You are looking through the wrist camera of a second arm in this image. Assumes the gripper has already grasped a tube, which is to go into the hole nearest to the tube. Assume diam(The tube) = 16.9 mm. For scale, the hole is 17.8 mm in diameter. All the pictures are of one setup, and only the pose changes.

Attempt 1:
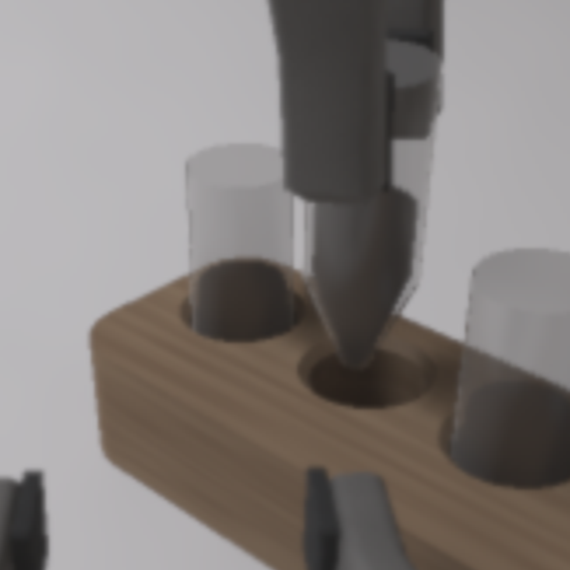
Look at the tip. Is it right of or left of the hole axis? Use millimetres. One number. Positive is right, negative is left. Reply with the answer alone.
-1.7
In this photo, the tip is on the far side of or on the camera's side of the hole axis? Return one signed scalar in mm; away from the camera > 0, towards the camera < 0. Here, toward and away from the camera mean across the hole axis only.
0.5
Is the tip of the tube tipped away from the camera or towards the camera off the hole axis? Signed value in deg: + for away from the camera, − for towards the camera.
2.3
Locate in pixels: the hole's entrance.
(366, 369)
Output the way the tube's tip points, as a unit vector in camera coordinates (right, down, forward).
[0.04, 0.77, 0.63]

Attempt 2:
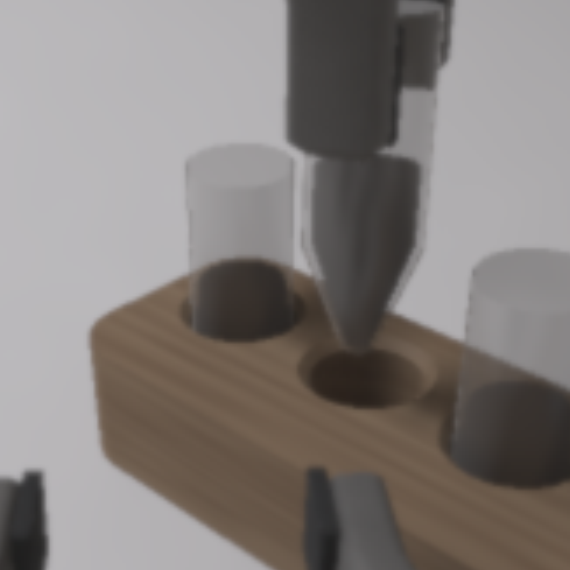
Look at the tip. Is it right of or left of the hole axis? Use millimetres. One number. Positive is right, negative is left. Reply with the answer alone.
-1.5
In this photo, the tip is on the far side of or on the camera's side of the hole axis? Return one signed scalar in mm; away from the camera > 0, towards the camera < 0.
-7.7
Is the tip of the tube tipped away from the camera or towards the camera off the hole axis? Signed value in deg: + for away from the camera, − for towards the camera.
-9.4
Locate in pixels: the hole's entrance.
(366, 369)
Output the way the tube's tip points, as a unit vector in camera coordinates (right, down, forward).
[0.02, 0.89, 0.46]

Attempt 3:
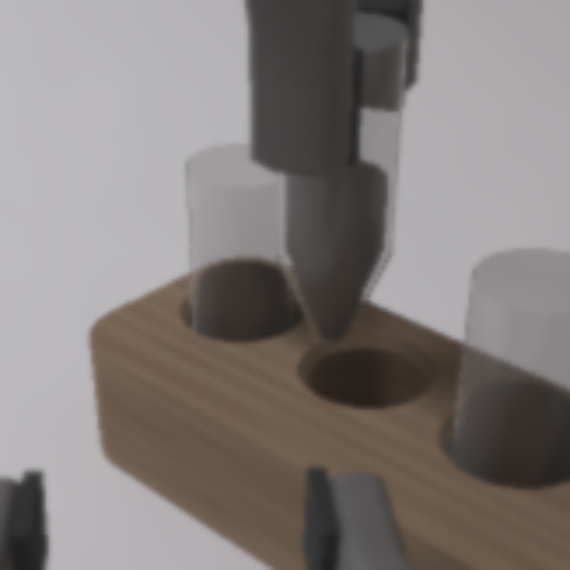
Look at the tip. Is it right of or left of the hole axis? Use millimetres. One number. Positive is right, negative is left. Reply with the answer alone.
-5.5
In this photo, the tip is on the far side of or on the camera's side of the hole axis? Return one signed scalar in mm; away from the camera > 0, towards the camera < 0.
1.9
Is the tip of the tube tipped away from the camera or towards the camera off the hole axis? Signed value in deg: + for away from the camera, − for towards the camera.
0.0
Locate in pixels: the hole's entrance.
(366, 369)
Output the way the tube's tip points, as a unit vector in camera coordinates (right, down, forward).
[0.05, 0.80, 0.60]

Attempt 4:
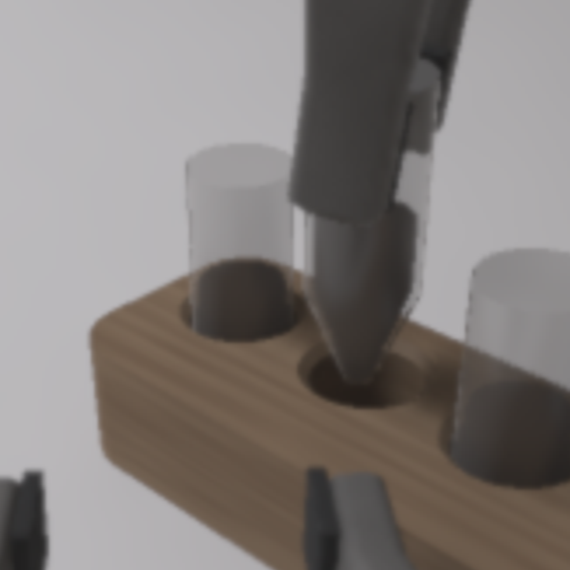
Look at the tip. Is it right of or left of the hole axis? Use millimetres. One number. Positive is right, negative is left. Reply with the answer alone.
-1.3
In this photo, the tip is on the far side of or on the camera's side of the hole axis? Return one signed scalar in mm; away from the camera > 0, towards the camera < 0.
-2.5
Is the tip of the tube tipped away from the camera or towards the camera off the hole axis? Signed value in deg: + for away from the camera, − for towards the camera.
0.0
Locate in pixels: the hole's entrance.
(366, 369)
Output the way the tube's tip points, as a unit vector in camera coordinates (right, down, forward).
[0.05, 0.80, 0.60]
